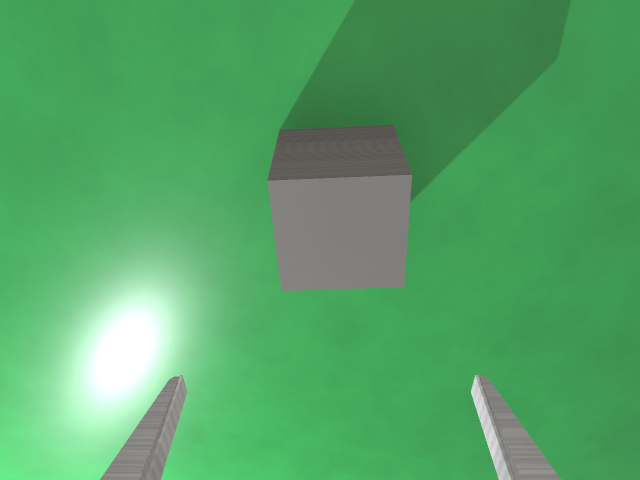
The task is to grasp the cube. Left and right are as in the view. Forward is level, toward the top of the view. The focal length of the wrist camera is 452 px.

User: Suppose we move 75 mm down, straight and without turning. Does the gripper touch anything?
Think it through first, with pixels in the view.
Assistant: Path of the gripper's tip: (328, 383) to (327, 229)
Height above the table: 142 mm to 67 mm
Nothing is in the way.
Answer: No

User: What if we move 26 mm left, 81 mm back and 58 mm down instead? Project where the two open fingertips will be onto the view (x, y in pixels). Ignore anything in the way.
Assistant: (190, 394) and (352, 394)

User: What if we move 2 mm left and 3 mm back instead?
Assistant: (178, 390) and (461, 390)

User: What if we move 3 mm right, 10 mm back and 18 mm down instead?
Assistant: (213, 357) and (460, 356)
